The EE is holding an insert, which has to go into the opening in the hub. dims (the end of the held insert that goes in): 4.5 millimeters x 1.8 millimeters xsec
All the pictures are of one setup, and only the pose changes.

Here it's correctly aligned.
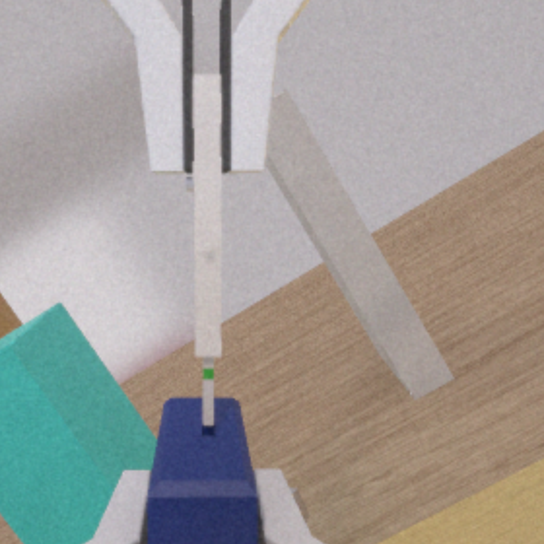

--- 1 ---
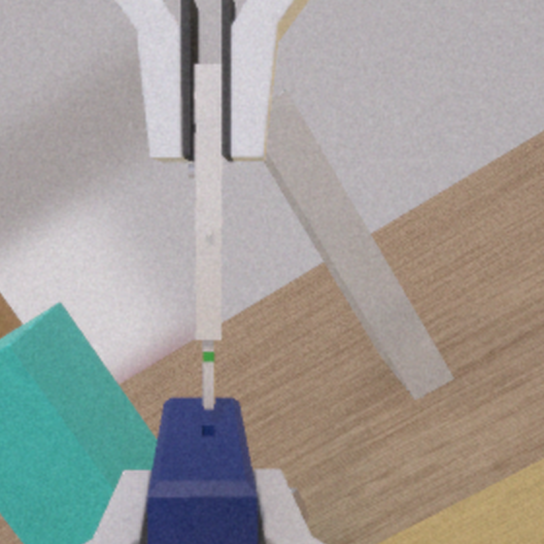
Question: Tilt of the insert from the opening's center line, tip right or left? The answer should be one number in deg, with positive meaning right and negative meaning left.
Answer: 0

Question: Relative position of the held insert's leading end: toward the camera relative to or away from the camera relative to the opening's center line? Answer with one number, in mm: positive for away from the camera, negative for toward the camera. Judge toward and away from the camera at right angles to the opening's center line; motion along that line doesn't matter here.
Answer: 2.1

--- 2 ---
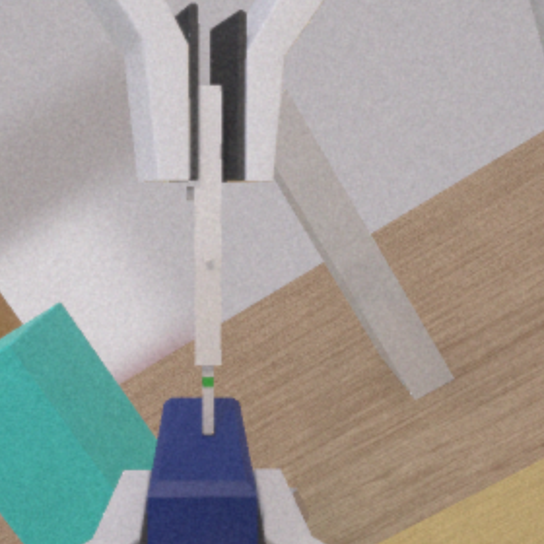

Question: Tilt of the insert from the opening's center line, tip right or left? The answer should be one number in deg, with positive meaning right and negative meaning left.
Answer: 0

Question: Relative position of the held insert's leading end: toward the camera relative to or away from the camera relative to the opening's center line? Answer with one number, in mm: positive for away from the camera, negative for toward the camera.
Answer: 0.1
